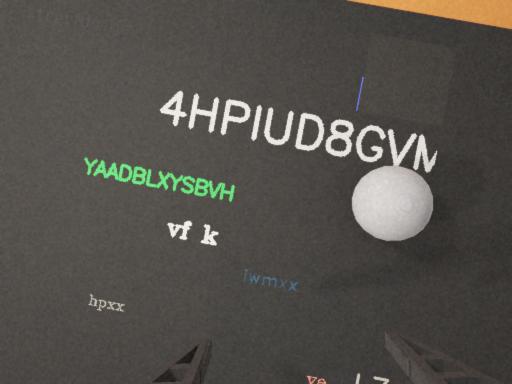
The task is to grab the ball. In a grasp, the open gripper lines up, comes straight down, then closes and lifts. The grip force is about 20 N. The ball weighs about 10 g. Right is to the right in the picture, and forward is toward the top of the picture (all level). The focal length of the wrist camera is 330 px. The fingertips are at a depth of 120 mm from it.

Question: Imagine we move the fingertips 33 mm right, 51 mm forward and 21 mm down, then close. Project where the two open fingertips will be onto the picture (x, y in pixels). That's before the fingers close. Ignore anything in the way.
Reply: [296, 203] and [445, 196]

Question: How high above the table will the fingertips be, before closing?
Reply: 18 mm

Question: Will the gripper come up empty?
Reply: No.

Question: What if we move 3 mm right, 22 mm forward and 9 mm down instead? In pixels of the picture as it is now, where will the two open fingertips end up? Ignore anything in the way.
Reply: [222, 278] and [384, 271]

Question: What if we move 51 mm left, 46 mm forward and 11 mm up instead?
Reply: [54, 224] and [242, 215]

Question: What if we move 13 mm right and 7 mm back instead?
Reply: [247, 365] and [421, 358]

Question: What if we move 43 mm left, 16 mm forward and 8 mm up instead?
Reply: [82, 309] and [265, 302]
